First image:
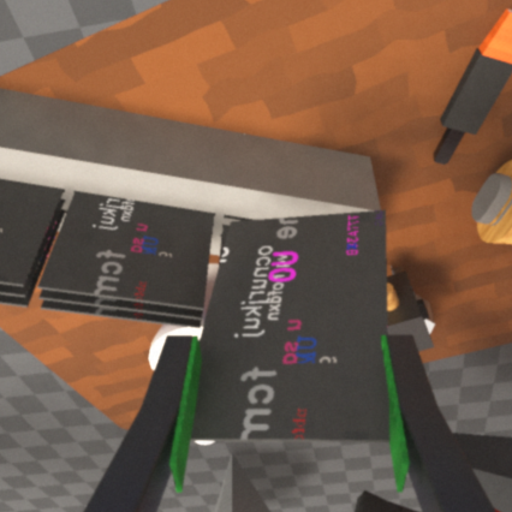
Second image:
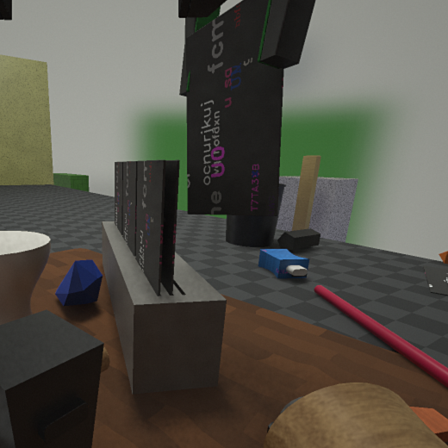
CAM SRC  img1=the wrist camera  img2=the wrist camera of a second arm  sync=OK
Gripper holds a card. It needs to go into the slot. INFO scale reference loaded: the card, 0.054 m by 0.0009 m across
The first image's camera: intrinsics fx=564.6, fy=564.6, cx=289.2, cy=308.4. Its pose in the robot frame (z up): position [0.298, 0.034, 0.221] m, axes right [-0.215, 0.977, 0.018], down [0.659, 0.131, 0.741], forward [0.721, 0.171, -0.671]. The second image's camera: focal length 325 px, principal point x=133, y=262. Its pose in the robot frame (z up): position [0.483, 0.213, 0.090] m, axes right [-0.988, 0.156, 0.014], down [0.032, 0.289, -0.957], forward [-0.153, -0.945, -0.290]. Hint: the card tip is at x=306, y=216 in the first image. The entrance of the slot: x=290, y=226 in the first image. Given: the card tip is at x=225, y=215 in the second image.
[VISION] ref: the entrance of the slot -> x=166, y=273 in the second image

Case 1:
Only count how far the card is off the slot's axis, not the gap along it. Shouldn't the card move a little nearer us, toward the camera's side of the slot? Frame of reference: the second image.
Yes
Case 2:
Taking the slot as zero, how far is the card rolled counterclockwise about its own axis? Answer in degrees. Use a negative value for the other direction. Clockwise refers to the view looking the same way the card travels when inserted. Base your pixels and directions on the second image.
22
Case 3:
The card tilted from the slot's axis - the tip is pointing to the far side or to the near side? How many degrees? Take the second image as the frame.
near side, 5 degrees
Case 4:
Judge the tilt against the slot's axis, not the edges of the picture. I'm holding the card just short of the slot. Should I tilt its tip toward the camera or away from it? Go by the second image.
Away from the camera.
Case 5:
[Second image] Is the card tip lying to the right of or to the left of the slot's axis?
right
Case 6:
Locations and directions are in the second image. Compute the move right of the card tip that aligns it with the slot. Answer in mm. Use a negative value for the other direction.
-25.6
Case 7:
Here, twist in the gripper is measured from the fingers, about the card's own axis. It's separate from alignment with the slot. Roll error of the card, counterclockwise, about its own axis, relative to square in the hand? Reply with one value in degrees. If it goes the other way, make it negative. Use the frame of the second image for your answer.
10
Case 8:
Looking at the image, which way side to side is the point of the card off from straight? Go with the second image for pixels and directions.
Right
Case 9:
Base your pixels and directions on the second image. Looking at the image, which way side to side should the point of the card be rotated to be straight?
Left
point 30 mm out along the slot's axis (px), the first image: x=291, y=277
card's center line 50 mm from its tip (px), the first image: x=292, y=327
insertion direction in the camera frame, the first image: [-0.02, -0.74, 0.67]
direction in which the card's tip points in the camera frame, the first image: [0.10, -0.74, 0.66]
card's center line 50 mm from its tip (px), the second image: x=227, y=101
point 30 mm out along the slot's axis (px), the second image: x=169, y=210
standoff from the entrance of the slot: 27.6 mm
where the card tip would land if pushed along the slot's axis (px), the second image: x=220, y=270
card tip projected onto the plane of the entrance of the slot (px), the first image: x=303, y=170
